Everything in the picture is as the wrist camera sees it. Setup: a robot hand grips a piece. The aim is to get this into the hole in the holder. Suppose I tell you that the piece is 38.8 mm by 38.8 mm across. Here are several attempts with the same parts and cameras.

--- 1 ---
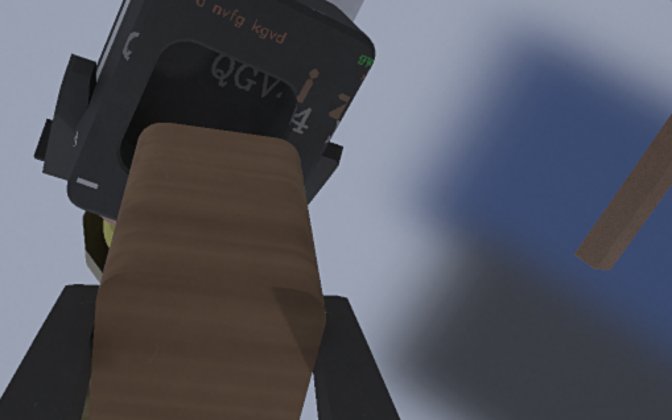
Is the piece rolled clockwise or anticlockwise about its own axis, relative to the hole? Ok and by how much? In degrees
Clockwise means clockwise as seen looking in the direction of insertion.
17 degrees anticlockwise

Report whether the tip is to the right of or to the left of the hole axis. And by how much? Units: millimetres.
3.6 mm left

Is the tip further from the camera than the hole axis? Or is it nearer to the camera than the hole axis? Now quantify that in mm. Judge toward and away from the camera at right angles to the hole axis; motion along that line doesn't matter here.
4.6 mm further

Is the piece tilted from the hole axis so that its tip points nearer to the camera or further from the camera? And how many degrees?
0 degrees

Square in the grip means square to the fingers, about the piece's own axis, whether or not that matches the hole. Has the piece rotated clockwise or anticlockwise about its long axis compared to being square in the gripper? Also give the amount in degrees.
5 degrees clockwise

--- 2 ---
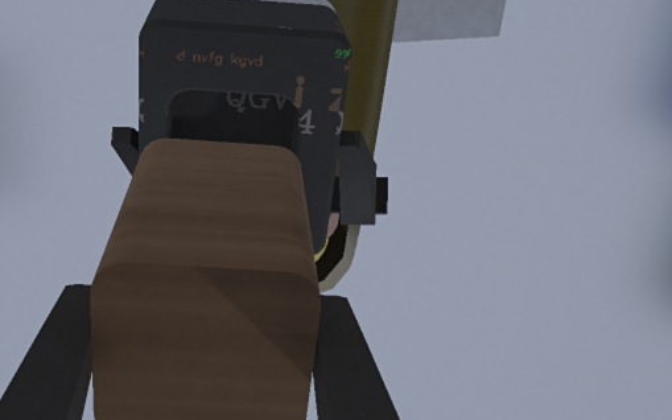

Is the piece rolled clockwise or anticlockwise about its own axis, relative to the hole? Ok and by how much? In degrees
0 degrees

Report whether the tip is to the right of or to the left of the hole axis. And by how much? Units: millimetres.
2.8 mm left

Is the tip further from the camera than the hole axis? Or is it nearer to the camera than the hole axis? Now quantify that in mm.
9.0 mm nearer

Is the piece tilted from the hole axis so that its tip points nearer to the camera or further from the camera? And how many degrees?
2 degrees further

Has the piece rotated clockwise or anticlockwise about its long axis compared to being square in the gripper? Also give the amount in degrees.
0 degrees
